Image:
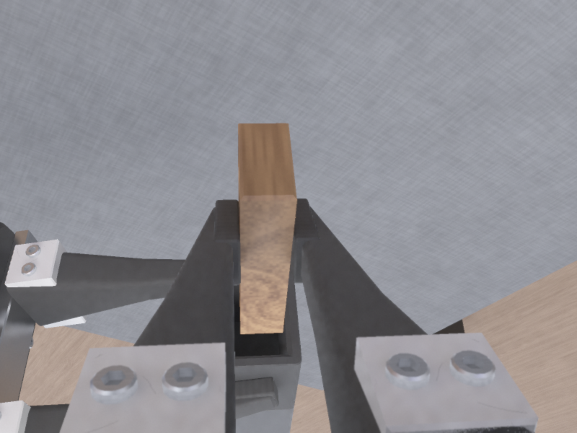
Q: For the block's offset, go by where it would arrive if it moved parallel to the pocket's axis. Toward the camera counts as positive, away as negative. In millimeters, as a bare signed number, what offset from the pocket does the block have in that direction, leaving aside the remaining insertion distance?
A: 6.5

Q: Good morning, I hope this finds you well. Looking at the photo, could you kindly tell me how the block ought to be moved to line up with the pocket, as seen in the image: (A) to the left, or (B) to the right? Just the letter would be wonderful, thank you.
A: A

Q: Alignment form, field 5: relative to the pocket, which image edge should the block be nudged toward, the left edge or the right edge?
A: Left edge

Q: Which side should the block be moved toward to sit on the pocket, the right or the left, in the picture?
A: left
